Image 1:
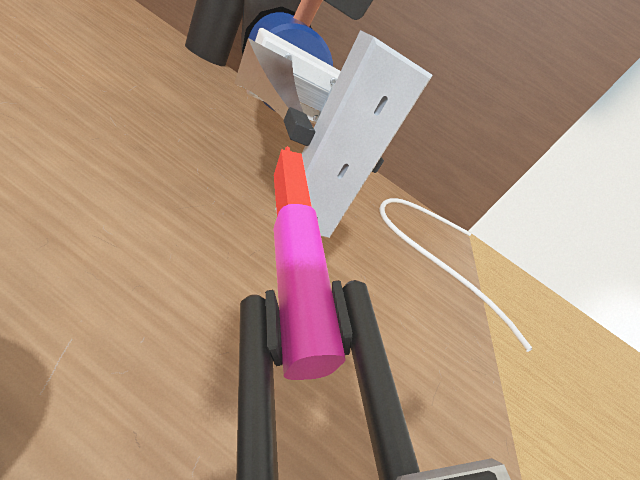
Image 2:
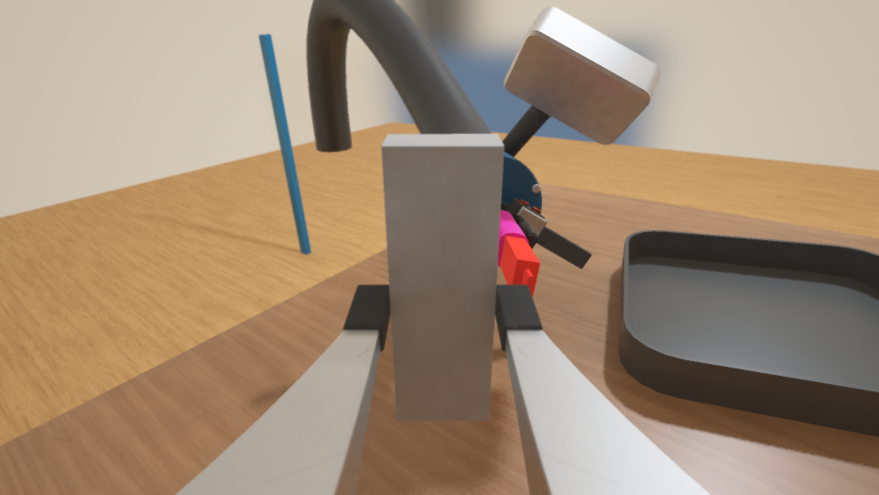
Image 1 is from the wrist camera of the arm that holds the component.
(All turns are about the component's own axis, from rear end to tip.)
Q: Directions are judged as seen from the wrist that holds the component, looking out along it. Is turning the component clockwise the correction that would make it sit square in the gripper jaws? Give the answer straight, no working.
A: no
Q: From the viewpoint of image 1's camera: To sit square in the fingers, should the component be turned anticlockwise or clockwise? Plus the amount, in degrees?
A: anticlockwise, 22 deg
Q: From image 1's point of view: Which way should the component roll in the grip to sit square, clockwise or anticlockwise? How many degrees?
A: anticlockwise, 22 deg
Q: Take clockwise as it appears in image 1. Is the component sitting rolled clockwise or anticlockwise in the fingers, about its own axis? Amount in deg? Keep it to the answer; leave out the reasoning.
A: clockwise, 22 deg
